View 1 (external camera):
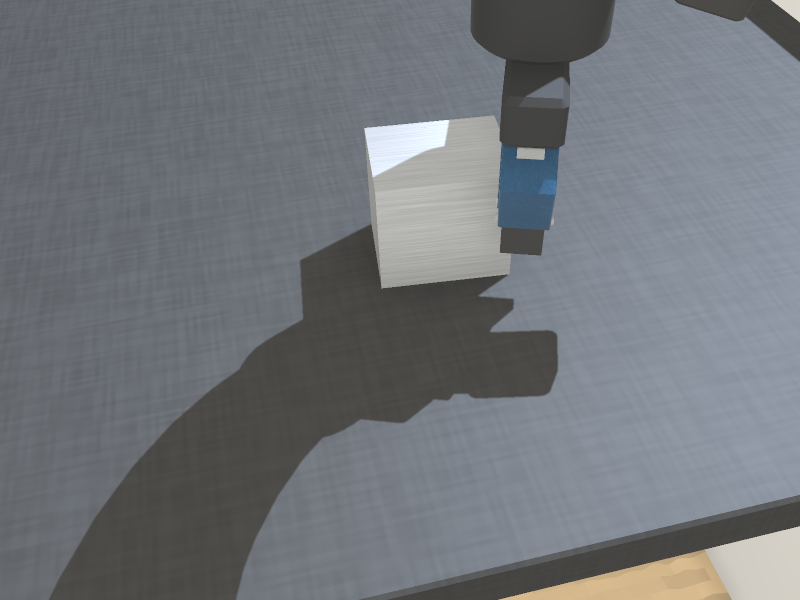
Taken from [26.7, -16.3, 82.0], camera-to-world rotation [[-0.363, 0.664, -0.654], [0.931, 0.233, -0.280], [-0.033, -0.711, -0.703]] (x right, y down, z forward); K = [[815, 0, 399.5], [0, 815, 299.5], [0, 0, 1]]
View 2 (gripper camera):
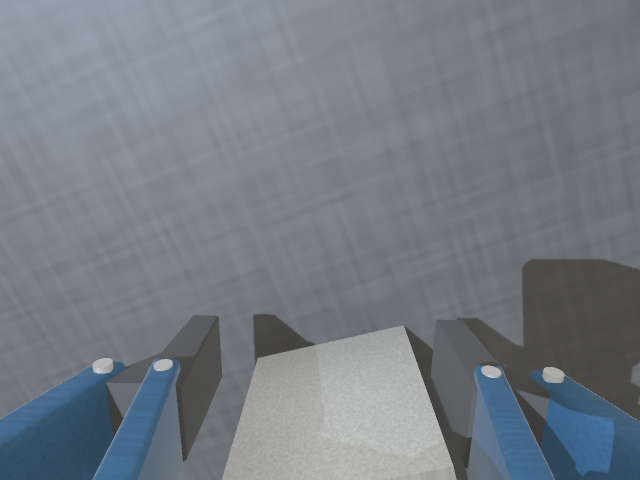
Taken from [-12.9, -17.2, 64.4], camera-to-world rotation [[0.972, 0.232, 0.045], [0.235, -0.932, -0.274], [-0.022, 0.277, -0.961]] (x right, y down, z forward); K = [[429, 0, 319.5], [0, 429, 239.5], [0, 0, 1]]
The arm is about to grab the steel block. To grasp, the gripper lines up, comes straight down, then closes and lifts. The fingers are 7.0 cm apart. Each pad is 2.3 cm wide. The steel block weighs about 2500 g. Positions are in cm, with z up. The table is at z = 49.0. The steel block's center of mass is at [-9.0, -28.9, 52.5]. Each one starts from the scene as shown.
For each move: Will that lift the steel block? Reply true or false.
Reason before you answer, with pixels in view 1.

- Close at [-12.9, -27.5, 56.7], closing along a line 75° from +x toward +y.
Open fingertips: [433, 92] and [536, 129]
Their height above the table: 7.7 cm
Way in: clear.
Between the pads: nothing. They close 0.6 cm short of it.
Answer: false

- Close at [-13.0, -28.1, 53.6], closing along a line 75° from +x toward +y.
Open fingertips: [425, 134] and [523, 171]
Their height above the table: 4.6 cm
Way in: clear.
The fingers overlap it by 2.5 cm from their tips.
They meet a corner or a slope.
That's too steep for friction to hold.
Answer: false
